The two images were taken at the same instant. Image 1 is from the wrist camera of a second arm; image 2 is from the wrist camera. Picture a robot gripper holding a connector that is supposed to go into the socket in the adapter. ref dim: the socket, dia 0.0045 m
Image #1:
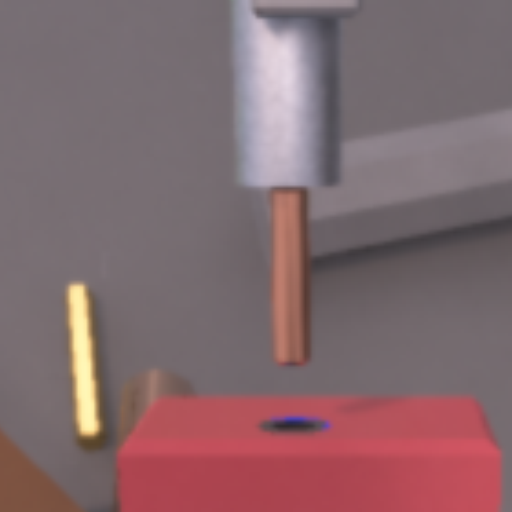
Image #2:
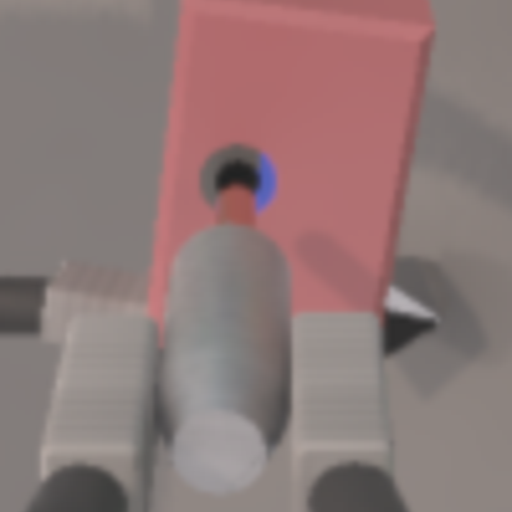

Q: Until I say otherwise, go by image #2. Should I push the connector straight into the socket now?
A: Yes. It's lined up and straight, so slide it straight in.

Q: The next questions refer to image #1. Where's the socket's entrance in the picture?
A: [293, 425]

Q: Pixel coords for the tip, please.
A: [291, 363]

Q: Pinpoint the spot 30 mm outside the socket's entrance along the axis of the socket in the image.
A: [288, 125]

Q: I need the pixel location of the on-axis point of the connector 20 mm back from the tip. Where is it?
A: [289, 162]

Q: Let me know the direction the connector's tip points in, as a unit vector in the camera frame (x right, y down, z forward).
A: [0.00, 0.94, 0.34]

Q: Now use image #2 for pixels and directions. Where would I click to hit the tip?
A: [236, 204]

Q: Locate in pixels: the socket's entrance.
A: [237, 181]

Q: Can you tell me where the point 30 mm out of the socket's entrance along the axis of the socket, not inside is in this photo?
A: [231, 306]

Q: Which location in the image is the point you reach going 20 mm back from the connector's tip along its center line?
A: [230, 289]

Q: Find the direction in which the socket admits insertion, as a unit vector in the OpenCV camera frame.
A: [0.02, -0.47, 0.88]

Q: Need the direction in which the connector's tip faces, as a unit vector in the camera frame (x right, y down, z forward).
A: [0.02, -0.47, 0.88]

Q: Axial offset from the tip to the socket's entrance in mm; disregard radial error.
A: 7 mm

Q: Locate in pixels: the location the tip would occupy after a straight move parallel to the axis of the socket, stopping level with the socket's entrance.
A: [237, 180]

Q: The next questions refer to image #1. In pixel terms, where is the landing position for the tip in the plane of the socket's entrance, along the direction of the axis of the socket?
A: [292, 425]

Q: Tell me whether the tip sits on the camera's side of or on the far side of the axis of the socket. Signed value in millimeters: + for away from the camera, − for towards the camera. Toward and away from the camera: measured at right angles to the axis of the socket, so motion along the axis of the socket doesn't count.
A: 0

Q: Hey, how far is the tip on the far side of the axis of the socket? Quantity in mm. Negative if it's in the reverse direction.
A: 0
